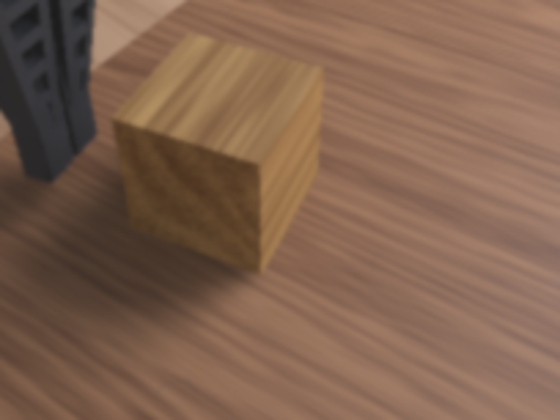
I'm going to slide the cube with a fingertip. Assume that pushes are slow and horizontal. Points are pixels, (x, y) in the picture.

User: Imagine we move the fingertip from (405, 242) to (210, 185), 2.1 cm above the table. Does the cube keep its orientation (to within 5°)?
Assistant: No.

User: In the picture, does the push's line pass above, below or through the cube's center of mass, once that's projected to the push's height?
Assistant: Below it

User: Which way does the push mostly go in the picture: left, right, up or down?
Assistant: left
